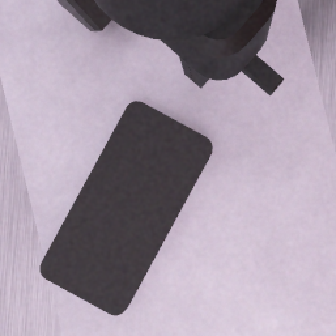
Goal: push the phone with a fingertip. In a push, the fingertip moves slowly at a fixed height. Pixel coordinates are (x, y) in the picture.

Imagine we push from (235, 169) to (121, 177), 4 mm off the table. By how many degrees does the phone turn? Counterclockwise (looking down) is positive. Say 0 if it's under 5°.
35
